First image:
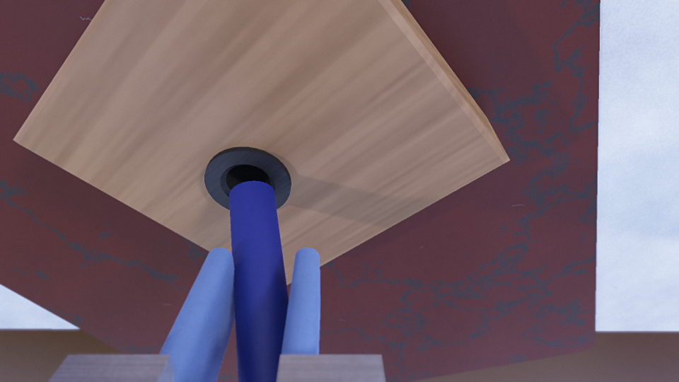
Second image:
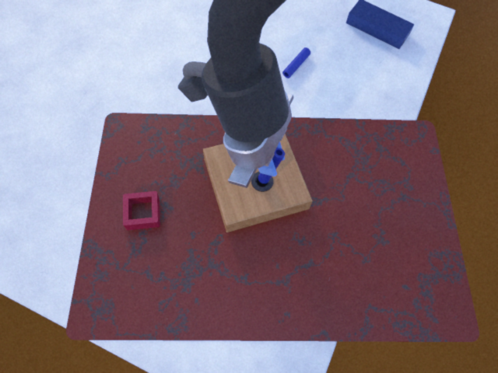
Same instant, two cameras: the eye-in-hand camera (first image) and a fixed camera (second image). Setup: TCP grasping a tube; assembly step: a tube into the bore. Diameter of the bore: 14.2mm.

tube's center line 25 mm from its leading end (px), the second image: [270, 167]

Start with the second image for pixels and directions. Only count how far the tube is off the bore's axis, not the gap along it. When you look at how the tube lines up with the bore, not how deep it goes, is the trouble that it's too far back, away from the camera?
Yes

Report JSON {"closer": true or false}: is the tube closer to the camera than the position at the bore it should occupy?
{"closer": false}
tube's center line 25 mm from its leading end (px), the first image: [258, 268]
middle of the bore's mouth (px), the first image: [247, 185]

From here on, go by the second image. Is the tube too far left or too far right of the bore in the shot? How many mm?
Right, 1.1 mm

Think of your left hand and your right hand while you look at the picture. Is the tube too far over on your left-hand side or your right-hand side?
It's too far over on the right-hand side.
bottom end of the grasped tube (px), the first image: [252, 195]

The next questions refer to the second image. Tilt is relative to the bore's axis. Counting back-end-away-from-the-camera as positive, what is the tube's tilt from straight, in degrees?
7 degrees

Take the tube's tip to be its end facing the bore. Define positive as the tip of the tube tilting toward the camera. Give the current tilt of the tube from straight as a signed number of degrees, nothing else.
7
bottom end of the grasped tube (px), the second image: [263, 178]
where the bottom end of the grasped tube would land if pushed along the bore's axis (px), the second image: [263, 180]

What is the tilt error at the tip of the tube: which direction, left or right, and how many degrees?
Left, 13°
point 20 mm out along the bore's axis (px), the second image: [263, 173]
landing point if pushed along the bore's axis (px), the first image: [253, 186]
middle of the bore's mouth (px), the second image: [262, 181]

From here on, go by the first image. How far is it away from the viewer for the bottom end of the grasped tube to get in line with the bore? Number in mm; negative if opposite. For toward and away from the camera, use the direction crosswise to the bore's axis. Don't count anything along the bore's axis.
0.0

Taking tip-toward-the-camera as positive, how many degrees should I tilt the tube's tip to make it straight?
-7 degrees

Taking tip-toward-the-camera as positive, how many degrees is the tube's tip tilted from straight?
7 degrees
